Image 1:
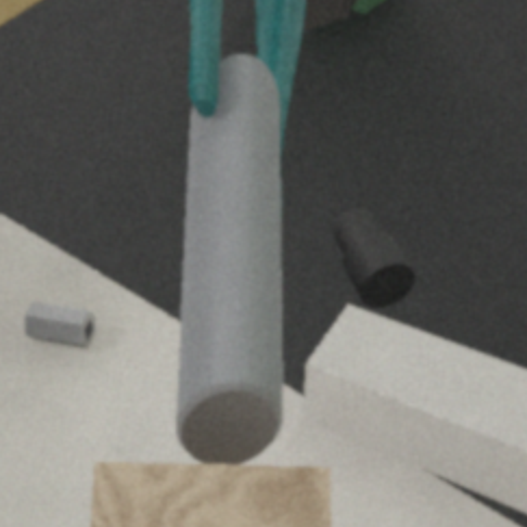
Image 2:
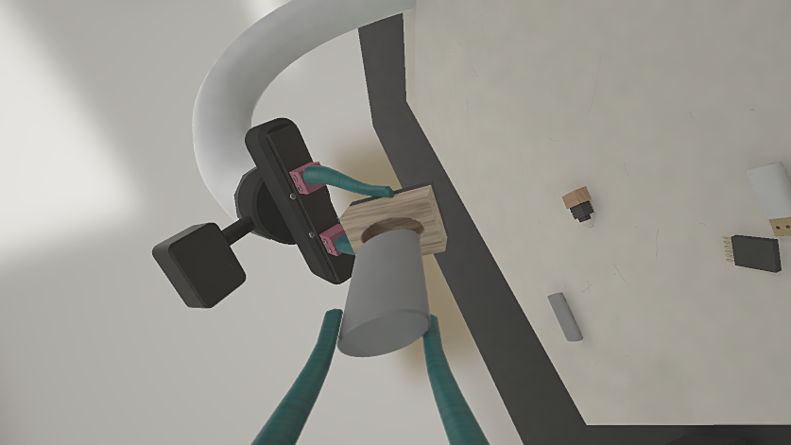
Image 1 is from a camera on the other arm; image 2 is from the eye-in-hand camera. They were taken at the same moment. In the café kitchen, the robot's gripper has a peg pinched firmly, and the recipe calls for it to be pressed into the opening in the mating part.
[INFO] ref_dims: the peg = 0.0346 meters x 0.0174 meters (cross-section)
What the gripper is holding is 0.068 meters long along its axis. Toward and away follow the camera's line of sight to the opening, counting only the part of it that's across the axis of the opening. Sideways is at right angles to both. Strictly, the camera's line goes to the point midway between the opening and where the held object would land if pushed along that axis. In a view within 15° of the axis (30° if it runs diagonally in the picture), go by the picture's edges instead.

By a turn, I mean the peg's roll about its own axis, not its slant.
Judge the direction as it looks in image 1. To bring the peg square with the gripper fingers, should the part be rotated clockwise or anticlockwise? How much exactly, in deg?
Anticlockwise, 27.2°
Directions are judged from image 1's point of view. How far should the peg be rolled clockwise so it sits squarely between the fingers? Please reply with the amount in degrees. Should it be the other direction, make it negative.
-27.2
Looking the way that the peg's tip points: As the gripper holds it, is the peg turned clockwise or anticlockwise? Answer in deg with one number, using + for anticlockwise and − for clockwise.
27.2
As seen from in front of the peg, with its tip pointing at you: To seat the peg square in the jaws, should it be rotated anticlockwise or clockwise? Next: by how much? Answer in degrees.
Anticlockwise, 27.2°
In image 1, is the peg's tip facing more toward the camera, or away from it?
Toward
